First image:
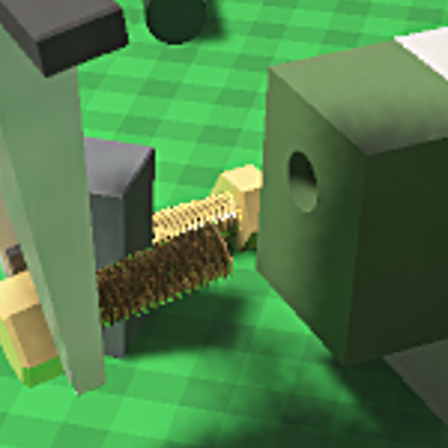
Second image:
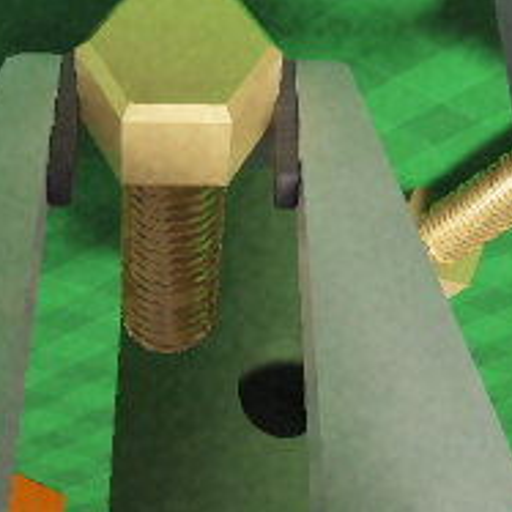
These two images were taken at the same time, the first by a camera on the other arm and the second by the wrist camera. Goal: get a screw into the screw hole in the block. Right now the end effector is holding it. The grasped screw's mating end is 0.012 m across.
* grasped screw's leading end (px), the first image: [220, 248]
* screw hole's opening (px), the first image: [302, 181]
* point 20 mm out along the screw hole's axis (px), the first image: [216, 201]
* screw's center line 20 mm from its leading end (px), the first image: [130, 286]
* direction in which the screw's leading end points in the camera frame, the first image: [0.91, -0.40, 0.15]
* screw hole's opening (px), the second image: [284, 387]
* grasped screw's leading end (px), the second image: [168, 310]
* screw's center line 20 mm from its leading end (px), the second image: [173, 207]
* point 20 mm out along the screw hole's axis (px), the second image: [295, 331]
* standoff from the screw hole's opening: 27 mm
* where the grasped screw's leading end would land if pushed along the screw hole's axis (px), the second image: [167, 389]
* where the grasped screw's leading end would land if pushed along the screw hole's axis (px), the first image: [340, 219]

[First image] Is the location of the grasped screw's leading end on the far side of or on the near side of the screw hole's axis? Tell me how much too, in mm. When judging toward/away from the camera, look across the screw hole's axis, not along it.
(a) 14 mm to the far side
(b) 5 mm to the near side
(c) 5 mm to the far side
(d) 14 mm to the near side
d

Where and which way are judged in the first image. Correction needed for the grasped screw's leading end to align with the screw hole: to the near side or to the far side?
far side

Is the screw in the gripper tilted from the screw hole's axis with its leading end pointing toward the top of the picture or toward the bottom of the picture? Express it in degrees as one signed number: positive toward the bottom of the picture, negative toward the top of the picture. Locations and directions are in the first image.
-9

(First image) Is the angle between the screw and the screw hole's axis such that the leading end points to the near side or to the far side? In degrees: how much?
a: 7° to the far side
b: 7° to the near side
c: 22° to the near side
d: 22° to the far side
b

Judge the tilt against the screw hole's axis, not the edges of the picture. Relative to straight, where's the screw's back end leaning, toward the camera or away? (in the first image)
It's leaning away from the camera.

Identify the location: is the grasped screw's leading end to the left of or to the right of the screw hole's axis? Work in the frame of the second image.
left

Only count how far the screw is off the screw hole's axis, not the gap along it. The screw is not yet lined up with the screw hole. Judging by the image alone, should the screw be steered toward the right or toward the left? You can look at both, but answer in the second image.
Toward the right
